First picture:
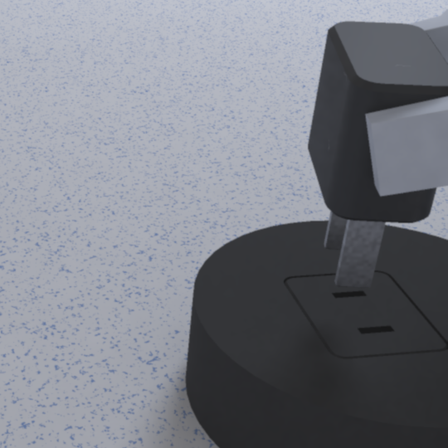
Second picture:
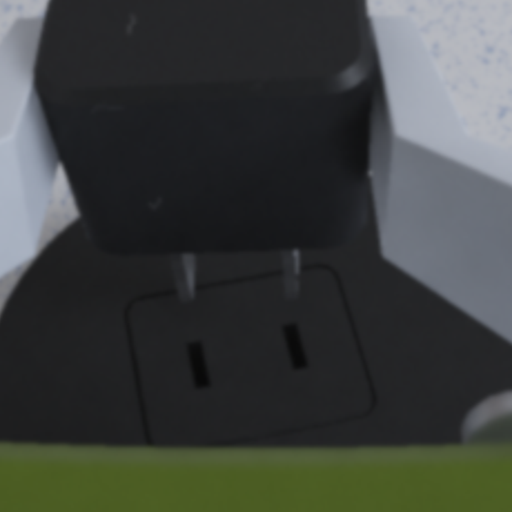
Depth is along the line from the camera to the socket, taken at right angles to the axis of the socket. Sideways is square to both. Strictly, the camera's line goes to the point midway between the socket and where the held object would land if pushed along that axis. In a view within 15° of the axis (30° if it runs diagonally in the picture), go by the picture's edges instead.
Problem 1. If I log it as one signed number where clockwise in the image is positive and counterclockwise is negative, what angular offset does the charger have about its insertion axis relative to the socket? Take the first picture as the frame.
12°
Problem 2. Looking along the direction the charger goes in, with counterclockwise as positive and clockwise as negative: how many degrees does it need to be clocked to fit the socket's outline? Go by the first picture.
12°
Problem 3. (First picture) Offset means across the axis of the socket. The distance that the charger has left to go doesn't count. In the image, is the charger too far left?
Yes
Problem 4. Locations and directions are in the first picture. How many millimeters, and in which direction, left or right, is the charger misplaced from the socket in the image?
4.5 mm, left
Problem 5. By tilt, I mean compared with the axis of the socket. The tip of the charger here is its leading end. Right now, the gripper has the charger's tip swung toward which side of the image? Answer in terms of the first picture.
Left
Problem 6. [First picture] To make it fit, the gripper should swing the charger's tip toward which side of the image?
Right
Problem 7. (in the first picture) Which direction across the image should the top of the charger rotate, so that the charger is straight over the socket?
Left
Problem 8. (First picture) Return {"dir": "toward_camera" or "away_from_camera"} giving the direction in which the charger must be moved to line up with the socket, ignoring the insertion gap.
{"dir": "away_from_camera"}
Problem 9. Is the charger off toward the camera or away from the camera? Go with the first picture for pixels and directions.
toward the camera
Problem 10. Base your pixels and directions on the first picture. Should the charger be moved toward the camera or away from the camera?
away from the camera
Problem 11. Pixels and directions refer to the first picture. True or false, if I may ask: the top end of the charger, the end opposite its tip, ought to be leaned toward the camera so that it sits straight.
False
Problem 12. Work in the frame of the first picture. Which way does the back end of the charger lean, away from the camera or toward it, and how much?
Toward the camera, 3 degrees.
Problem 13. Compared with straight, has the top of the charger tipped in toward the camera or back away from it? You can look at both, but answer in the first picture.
It has tipped 3 degrees in toward the camera.
